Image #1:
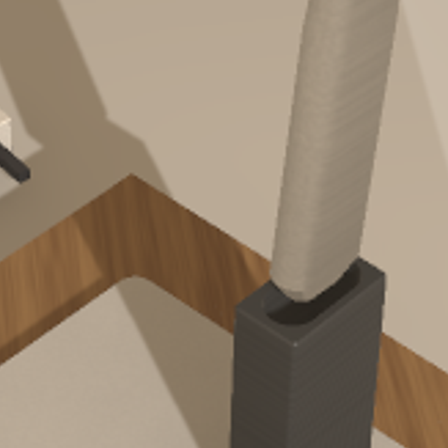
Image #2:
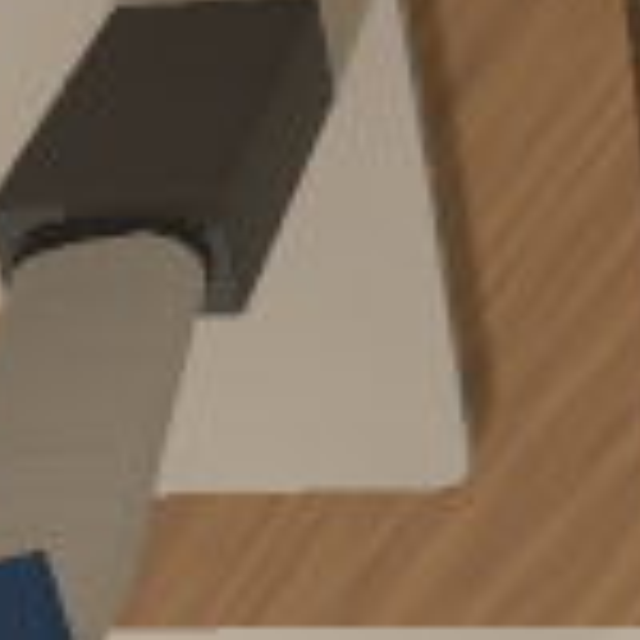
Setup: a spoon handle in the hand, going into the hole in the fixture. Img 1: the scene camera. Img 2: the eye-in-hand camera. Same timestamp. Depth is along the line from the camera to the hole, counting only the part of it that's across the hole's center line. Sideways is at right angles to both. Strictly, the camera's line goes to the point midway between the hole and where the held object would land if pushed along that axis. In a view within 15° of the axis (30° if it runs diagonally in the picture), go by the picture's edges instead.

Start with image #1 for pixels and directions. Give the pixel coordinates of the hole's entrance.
(311, 289)
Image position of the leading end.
(311, 283)
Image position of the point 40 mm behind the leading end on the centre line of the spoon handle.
(346, 49)
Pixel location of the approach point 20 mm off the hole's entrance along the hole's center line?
(318, 183)
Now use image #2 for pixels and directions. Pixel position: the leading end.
(114, 262)
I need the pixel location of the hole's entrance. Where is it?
(113, 262)
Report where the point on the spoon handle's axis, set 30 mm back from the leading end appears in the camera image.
(54, 453)
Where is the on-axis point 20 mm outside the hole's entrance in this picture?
(47, 386)
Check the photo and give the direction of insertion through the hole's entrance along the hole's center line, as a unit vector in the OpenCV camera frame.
[0.29, -0.65, 0.70]
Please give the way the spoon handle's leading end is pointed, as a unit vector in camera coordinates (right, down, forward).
[0.19, -0.64, 0.74]
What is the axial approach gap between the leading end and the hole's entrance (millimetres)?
1 mm
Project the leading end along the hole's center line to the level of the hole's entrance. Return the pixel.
(116, 258)
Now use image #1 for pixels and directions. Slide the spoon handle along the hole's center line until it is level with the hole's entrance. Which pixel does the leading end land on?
(311, 286)
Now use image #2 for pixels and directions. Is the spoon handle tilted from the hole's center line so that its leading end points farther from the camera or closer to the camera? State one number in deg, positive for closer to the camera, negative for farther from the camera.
-4
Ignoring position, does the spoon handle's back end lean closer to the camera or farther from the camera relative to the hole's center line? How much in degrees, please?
closer, 4°
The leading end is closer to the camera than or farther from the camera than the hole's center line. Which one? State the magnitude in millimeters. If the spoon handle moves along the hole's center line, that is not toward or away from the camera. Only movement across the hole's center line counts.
0 mm
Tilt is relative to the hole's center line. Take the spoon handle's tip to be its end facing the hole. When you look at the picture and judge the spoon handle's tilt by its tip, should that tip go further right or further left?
The tip should go further right.
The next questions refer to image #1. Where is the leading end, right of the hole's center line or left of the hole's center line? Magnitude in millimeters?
0 mm
